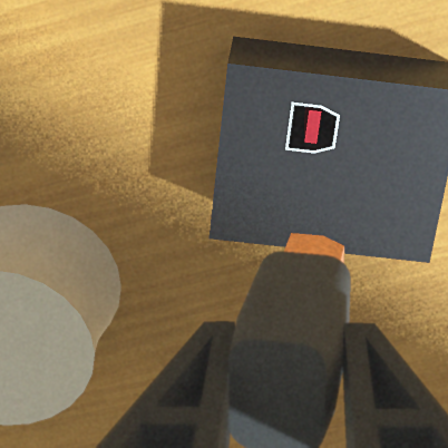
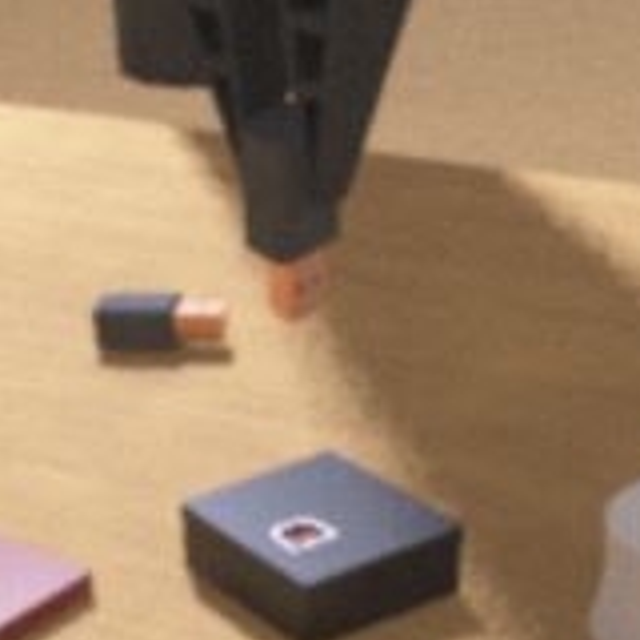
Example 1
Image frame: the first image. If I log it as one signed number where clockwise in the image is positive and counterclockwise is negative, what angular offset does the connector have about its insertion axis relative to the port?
-6.6°
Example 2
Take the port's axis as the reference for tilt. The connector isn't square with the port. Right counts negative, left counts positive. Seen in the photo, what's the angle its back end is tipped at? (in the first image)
8.3°
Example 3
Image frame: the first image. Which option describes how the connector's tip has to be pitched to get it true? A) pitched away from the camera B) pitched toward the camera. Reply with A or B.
B
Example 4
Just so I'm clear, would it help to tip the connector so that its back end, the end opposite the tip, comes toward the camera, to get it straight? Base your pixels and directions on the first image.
No
